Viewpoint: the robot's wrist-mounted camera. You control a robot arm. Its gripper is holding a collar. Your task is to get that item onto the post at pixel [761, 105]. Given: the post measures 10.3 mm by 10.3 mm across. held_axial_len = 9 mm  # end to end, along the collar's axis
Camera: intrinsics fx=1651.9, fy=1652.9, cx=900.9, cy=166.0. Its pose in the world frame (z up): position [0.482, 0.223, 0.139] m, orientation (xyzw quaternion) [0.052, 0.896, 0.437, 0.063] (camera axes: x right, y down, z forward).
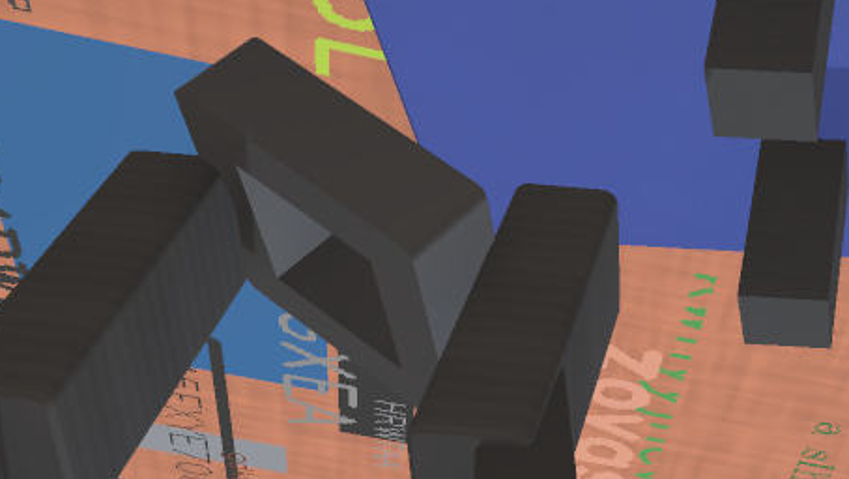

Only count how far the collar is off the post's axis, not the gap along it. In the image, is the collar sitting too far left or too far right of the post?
Left
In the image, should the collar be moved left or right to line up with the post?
Right
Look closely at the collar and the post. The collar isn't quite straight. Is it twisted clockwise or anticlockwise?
clockwise
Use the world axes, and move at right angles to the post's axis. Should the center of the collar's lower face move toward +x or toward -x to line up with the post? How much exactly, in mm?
35.9 mm -x
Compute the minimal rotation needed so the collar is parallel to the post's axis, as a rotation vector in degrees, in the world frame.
[-9, -31, 0]
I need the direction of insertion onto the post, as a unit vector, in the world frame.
[0.00, 0.00, -1.00]
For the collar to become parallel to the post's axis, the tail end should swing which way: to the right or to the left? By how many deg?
32 deg right
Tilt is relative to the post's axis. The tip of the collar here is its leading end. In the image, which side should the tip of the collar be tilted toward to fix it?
Left
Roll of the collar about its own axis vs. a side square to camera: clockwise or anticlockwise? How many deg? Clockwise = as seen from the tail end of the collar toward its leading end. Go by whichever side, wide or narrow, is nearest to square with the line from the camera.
35 deg anticlockwise
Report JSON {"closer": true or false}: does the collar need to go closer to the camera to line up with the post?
{"closer": true}
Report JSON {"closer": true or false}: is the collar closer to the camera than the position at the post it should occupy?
{"closer": false}
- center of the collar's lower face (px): (392, 211)
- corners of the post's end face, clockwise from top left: (703, 68), (812, 73), (816, 141), (713, 136)
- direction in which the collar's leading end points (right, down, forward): [0.58, -0.59, 0.56]
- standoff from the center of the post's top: 10.1 mm
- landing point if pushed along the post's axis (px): (418, 130)
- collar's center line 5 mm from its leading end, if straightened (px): (379, 254)
